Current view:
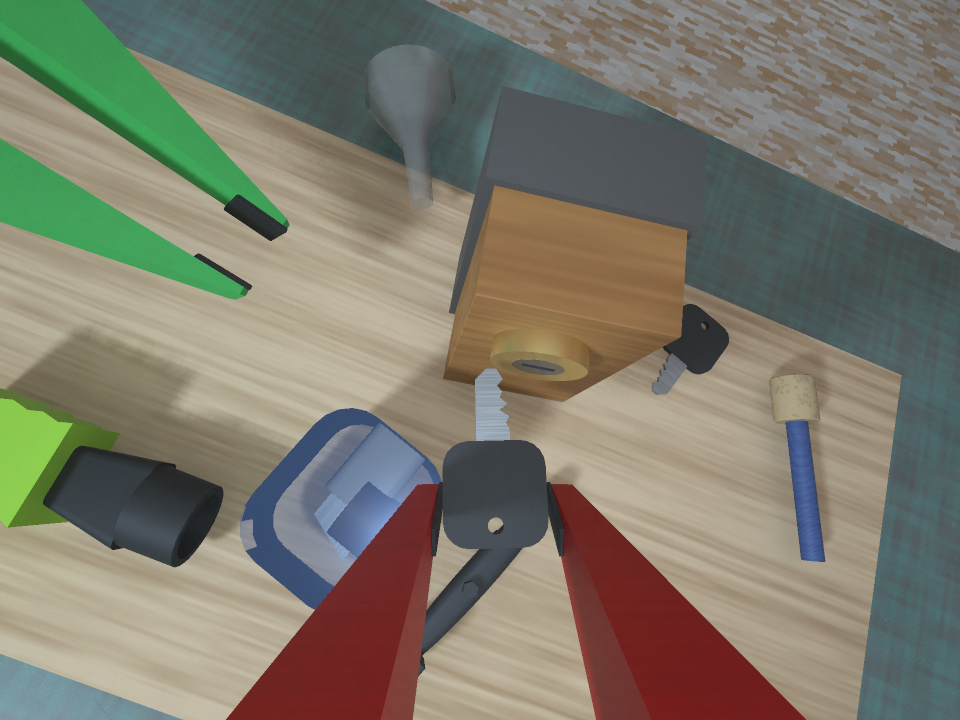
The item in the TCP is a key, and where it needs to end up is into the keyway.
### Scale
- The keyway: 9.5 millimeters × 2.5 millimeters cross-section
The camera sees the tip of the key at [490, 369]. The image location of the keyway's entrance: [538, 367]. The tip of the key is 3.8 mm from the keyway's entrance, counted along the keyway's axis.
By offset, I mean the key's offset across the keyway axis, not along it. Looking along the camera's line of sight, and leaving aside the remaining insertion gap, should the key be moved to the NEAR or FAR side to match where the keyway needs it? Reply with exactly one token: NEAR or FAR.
FAR
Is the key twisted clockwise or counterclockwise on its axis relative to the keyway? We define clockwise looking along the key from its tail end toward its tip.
counterclockwise
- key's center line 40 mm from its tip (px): [495, 524]
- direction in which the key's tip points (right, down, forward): [-0.02, -0.97, 0.25]
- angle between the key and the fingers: 63.6°
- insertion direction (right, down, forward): [0.16, -0.95, 0.27]
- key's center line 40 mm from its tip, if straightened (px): [466, 522]
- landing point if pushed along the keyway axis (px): [493, 356]
